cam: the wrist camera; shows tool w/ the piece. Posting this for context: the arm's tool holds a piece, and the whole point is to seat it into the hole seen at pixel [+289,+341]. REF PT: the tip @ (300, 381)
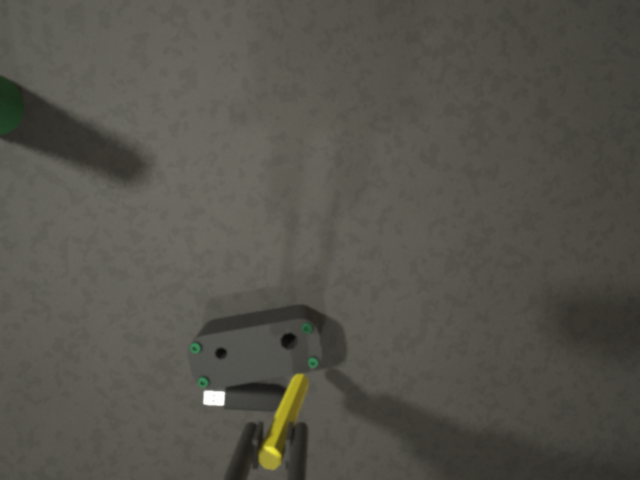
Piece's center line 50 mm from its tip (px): (274, 446)
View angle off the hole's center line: 24°
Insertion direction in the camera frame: [-0.05, -0.13, 0.99]
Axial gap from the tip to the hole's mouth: 3.9 mm
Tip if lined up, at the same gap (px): (288, 344)
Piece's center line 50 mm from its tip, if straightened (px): (300, 449)
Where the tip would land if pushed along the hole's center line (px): (300, 377)
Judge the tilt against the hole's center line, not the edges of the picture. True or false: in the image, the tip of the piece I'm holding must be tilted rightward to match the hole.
False
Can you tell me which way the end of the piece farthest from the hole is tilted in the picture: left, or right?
Left
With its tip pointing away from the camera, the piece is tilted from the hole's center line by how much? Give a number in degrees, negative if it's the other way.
1
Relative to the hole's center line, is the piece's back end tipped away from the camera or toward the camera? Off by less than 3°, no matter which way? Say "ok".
ok
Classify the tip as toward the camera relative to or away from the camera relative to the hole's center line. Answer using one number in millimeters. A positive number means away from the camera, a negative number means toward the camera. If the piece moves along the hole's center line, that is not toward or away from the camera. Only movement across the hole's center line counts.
20.3
